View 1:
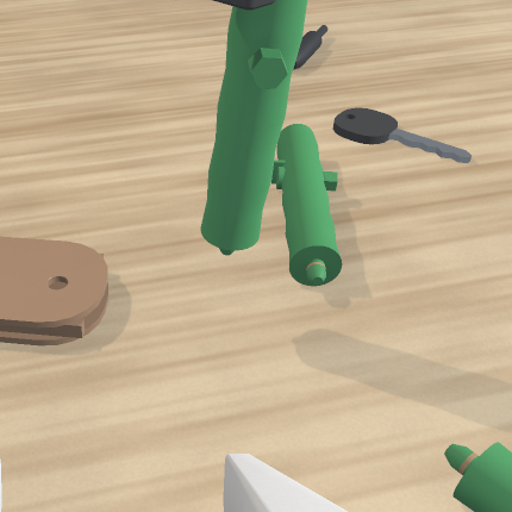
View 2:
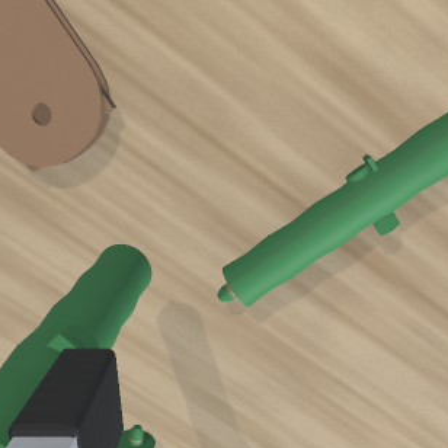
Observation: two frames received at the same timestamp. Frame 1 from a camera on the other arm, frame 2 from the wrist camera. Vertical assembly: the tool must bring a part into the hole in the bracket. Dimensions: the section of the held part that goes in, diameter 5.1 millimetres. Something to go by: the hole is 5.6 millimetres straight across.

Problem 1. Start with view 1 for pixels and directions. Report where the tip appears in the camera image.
[226, 251]
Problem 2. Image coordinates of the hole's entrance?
[57, 282]
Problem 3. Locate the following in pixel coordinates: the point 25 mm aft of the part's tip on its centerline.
[241, 165]
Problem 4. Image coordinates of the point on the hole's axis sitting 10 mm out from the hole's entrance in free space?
[53, 252]
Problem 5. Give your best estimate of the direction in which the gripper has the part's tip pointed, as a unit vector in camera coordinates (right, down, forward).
[-0.05, 0.73, 0.68]
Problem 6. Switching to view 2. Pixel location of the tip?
[130, 261]
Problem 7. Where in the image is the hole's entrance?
[41, 114]
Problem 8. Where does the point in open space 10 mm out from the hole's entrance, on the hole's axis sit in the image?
[23, 114]
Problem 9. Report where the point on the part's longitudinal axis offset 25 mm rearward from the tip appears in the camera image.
[102, 301]
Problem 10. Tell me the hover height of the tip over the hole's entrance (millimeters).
13.8
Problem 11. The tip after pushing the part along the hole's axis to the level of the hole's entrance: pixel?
[143, 248]
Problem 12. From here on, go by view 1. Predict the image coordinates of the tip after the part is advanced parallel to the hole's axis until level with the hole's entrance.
[223, 294]
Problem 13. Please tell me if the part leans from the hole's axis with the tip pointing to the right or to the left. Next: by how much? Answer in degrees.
4 deg left
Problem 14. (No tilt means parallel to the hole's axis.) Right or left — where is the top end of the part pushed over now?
It is pushed over to the right.
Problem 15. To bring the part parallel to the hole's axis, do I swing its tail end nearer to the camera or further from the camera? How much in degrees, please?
3 deg further
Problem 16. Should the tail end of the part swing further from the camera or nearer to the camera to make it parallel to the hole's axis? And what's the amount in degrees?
3 deg further
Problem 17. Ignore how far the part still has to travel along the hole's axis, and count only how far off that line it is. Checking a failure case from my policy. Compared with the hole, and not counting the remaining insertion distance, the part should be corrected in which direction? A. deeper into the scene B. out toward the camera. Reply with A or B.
A
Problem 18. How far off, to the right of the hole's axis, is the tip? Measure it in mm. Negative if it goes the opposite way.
+43.4
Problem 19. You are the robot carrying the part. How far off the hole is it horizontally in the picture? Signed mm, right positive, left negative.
+43.4 mm
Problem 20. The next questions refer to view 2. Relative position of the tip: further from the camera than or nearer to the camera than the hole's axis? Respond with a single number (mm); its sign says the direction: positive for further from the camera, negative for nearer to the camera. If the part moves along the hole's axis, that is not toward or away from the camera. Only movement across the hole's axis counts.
-10.9
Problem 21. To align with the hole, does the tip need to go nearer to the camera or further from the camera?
Further
